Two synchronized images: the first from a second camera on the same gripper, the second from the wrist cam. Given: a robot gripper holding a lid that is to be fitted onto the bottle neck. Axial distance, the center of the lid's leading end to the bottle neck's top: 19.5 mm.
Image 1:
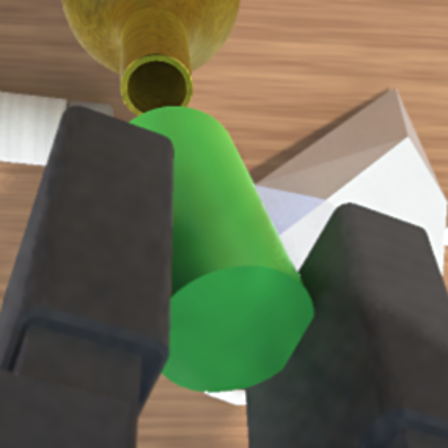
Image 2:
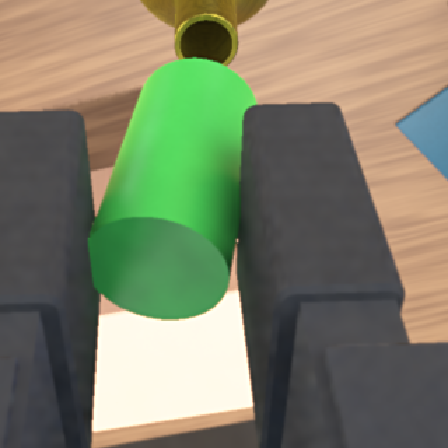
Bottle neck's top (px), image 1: (157, 89)
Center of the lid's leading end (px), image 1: (169, 167)
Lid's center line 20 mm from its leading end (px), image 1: (207, 264)
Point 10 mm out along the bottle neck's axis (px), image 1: (159, 124)
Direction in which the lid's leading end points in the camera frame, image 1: [-0.25, -0.67, 0.70]
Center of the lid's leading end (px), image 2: (198, 110)
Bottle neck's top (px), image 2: (206, 45)
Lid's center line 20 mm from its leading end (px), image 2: (173, 205)
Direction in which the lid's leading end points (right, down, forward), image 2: [0.17, -0.72, 0.67]
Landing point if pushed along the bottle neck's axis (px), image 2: (198, 43)
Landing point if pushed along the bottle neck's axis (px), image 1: (164, 93)
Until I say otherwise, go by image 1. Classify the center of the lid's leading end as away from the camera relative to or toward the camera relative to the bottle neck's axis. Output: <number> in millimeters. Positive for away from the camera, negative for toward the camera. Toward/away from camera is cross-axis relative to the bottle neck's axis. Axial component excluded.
0.7
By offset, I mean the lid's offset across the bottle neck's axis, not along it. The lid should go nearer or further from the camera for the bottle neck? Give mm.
Nearer, 0.7 mm.
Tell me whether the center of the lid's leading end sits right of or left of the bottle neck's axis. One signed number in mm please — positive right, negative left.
1.0
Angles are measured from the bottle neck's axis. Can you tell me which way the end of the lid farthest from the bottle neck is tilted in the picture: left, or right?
Right
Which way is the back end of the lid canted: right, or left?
It's canted right.
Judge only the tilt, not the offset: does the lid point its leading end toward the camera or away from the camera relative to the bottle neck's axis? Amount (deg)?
1 deg toward
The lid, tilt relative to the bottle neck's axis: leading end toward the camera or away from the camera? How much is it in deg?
1 deg toward
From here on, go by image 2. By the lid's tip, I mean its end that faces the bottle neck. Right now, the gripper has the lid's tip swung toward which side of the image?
Right
